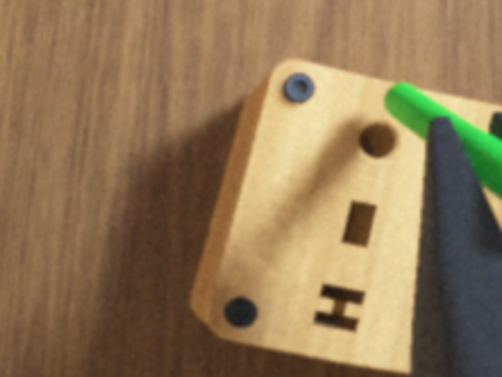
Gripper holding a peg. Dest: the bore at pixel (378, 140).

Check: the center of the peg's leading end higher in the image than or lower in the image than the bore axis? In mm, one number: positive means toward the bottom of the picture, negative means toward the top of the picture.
-5.1

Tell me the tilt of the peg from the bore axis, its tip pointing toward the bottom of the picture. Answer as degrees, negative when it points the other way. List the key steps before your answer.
Tip at (401, 100)
30 mm back along its center line: (456, 139)
If it were straight, that would be at (456, 71)
The difference has a component of 61.4 px toward the bottom of the picture
At about 6.48 px/mm, that's 61.4 / 6.48 = 9.5 mm
Its tail end leans asin(9.5 / 30) = 18° that way, so its tip points toward the top of the picture
So: -18

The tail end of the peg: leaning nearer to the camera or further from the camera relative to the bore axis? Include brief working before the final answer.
Tip at (401, 100)
30 mm back along its center line: (456, 139)
If it were straight, that would be at (456, 71)
The difference has a component of 25.0 px nearer to the camera
At about 6.34 px/mm, that's 25.0 / 6.34 = 3.9 mm
Its tail end leans asin(3.9 / 30) = 7° that way, so its tip points further from the camera
So: Nearer

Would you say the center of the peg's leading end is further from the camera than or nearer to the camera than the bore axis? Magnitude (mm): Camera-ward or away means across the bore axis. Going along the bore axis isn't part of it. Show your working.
Tip at (401, 100), bore at (378, 140)
Gap along the axis ≈ 9.2 mm
Pushed straight in, it lands at (387, 107)
Its miss has a component of 22.3 px further from the camera
Scale that way ≈ 5.22 px/mm
Offset = 22.3 / 5.22 = 4.3 mm
So: 4.3 mm further
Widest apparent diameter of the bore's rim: 37 px
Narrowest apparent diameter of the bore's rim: 36 px
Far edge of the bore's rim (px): (394, 133)
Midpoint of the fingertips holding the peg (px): (468, 122)
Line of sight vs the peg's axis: 20°
